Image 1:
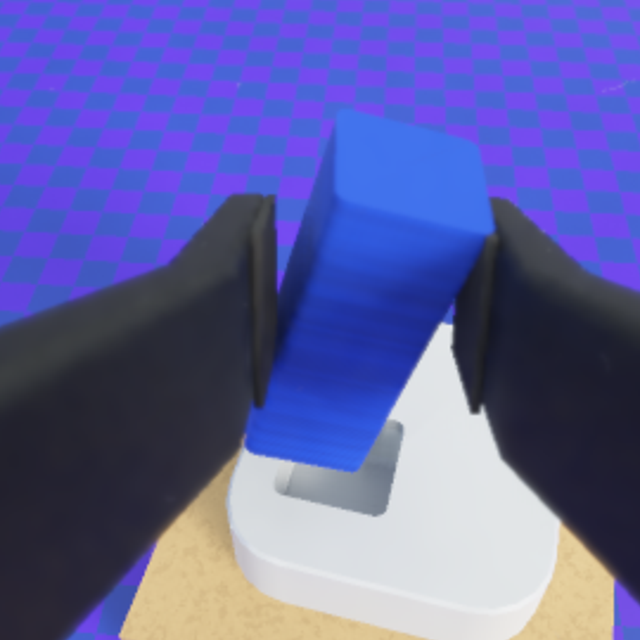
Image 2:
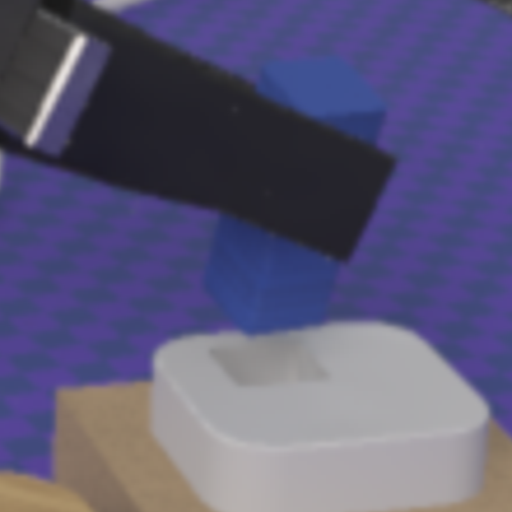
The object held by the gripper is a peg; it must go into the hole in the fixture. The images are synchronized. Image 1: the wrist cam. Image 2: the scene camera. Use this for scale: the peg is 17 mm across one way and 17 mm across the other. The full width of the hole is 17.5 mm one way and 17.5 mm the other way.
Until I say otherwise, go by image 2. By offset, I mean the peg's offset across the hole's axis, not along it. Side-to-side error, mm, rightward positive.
-2 mm
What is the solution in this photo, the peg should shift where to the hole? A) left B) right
B
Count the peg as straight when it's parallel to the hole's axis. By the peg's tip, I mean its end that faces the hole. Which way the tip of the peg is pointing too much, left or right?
It points too much to the left.
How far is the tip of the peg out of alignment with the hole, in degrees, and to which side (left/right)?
11 degrees, left
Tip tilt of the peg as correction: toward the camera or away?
As correction, the tip should be tilted 12° toward the camera.
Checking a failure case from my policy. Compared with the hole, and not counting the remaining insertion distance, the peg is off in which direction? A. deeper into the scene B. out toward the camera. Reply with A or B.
A
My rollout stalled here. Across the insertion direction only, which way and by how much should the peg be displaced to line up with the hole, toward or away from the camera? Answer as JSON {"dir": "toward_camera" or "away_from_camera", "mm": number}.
{"dir": "toward_camera", "mm": 5}
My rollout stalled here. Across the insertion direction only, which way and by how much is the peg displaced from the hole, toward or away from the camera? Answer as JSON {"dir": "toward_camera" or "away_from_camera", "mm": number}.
{"dir": "away_from_camera", "mm": 5}
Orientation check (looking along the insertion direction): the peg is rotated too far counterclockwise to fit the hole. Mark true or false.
True
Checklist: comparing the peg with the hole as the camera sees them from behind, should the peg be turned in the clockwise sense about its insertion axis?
Yes
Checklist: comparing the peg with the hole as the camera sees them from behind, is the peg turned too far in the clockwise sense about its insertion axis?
No
